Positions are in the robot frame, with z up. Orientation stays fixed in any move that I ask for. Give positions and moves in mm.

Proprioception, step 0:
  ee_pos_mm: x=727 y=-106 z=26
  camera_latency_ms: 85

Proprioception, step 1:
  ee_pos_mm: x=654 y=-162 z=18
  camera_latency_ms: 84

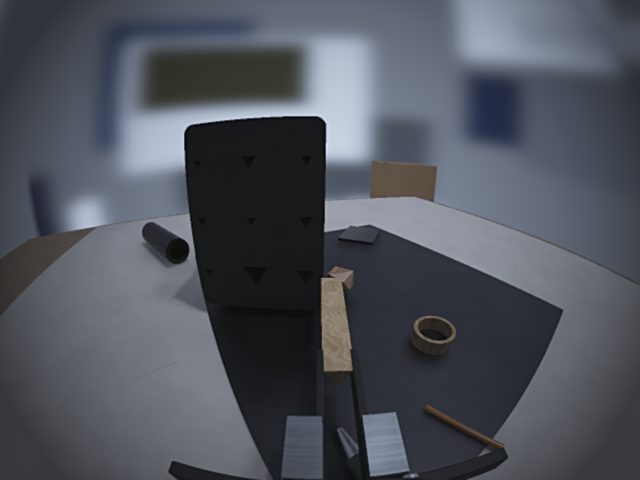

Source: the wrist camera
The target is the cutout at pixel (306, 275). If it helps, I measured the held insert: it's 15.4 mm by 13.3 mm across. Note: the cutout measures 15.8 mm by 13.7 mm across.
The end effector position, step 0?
x=727 y=-106 z=26
